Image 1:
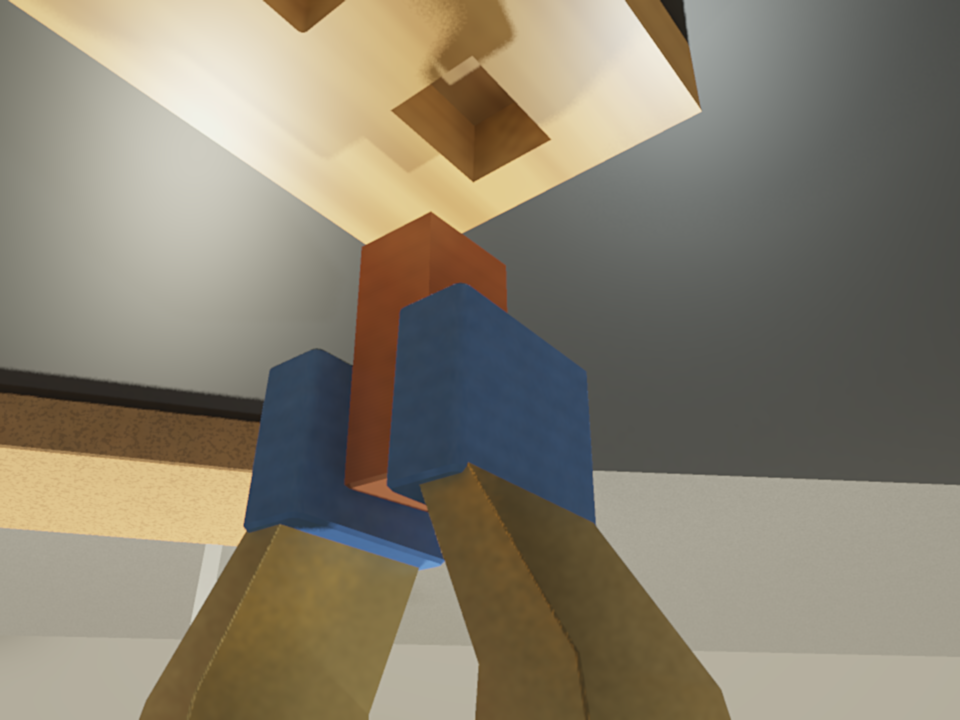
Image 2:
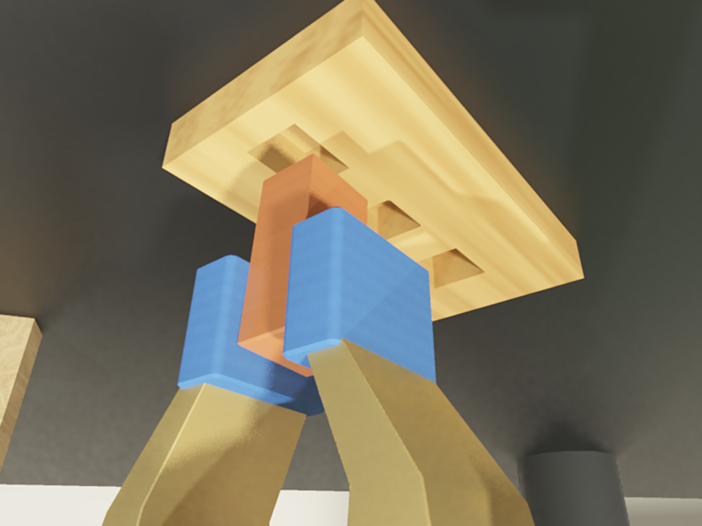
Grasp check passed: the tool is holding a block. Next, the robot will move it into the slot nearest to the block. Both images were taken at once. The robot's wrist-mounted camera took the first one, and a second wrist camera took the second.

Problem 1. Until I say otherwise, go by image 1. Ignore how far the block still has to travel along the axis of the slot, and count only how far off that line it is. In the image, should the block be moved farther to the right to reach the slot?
Yes
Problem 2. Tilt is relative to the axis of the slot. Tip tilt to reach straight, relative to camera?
3° away from the camera.
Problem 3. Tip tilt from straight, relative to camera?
3° toward the camera.
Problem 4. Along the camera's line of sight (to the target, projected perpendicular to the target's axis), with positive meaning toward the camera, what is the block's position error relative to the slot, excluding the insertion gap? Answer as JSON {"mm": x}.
{"mm": -9.4}
